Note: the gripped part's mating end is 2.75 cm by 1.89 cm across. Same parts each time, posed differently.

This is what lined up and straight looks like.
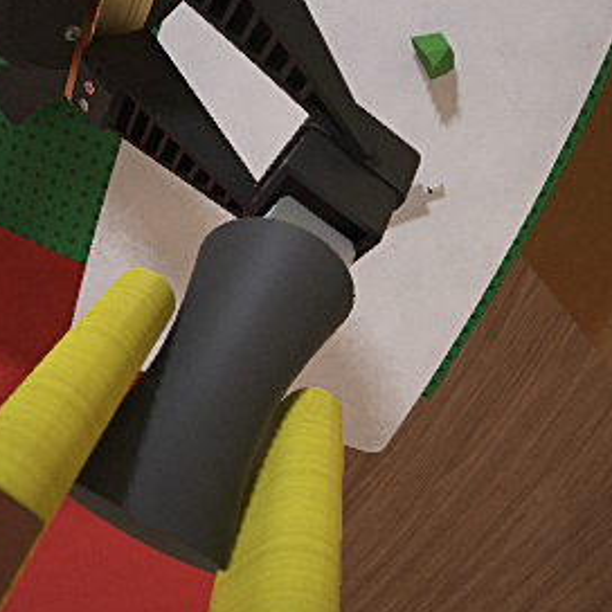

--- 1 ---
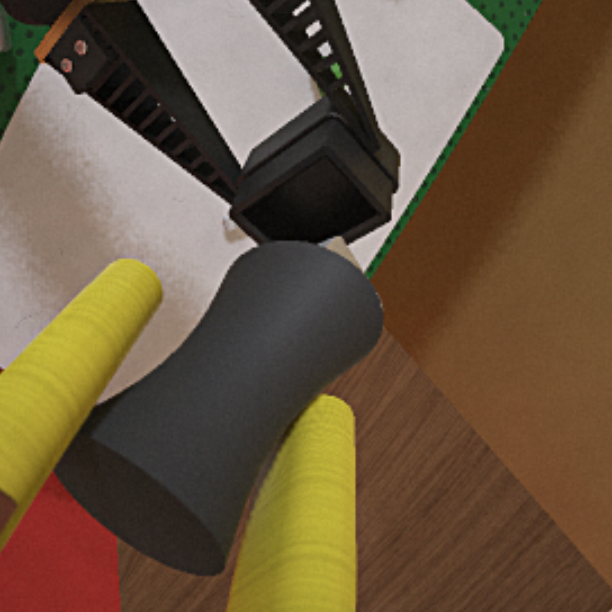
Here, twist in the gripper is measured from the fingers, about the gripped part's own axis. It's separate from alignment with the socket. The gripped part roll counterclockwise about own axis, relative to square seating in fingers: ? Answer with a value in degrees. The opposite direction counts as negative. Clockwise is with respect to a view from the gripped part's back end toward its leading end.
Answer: -16
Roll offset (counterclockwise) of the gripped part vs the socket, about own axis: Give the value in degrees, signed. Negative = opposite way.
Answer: -1
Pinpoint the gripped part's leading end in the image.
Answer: [321, 281]
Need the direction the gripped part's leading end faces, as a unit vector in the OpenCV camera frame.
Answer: [0.49, -0.47, 0.74]

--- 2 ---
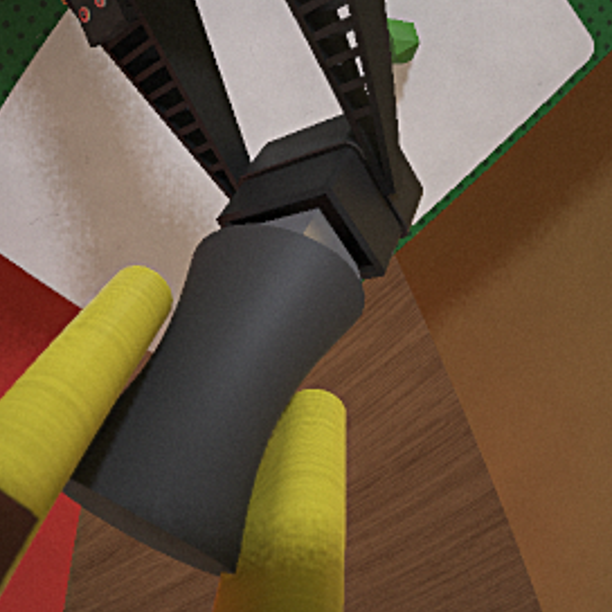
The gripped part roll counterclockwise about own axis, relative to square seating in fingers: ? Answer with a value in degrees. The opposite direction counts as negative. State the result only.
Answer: -24
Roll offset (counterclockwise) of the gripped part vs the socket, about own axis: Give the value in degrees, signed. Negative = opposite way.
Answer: 0
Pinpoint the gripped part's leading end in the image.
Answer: [295, 246]
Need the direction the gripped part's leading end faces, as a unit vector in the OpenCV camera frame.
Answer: [0.40, -0.66, 0.63]
